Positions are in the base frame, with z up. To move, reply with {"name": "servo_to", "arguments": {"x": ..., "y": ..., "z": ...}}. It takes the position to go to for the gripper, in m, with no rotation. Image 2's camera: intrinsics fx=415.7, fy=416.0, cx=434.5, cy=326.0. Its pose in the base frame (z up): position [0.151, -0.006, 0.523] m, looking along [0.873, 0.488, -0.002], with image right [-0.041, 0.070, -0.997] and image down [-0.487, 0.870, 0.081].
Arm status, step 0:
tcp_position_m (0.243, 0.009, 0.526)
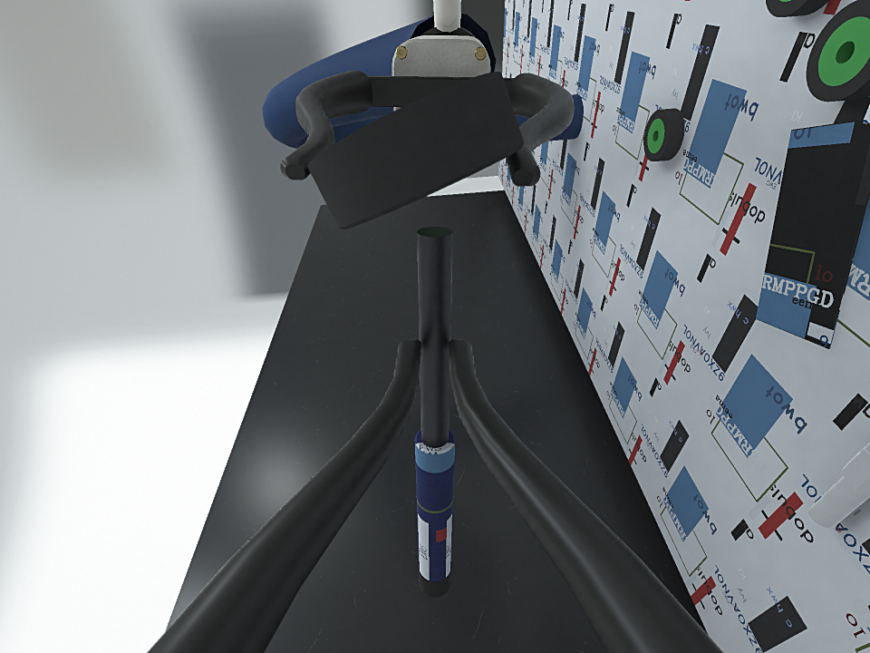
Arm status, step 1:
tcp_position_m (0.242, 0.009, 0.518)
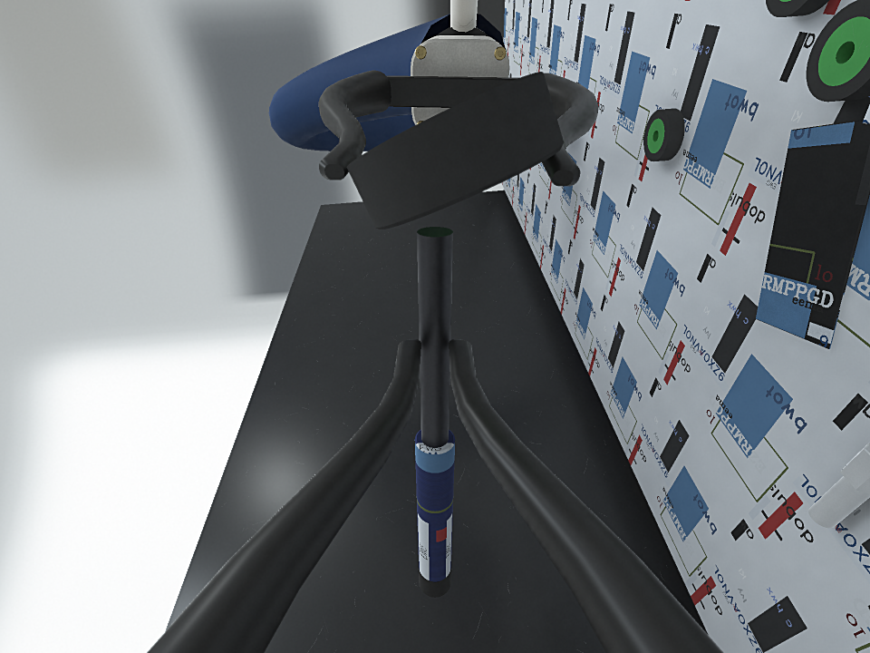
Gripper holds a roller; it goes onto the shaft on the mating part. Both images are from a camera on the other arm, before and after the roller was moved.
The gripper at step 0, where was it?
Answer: (0.243, 0.009, 0.526)

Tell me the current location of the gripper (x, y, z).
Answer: (0.242, 0.009, 0.518)
